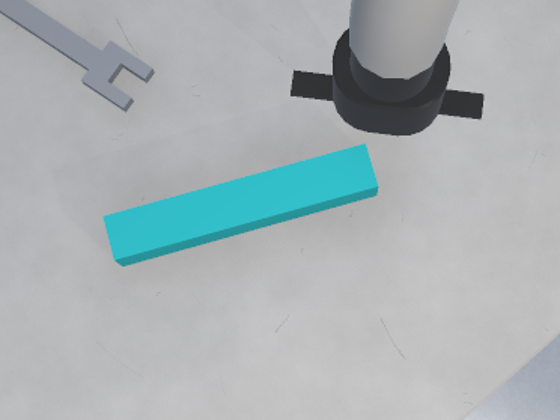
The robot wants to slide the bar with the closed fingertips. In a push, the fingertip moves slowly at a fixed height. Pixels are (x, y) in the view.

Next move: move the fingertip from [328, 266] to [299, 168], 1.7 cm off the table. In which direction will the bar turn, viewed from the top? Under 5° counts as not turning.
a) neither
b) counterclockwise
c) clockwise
b
